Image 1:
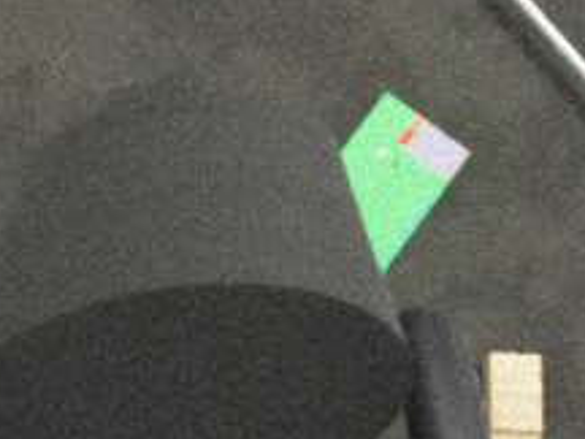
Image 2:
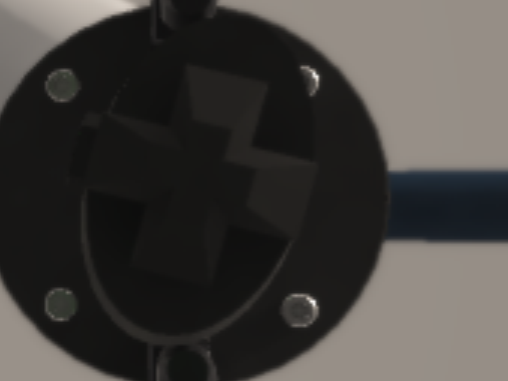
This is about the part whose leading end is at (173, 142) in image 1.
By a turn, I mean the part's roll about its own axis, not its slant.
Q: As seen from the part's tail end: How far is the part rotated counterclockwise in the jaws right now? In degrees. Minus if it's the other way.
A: 15
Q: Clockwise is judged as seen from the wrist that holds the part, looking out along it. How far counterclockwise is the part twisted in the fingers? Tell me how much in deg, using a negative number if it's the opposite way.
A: 15
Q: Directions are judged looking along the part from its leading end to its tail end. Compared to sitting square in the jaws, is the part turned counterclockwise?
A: no
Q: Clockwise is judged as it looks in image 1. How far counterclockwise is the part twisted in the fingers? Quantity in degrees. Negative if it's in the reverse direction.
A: 15
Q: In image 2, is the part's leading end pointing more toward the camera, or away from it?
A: toward
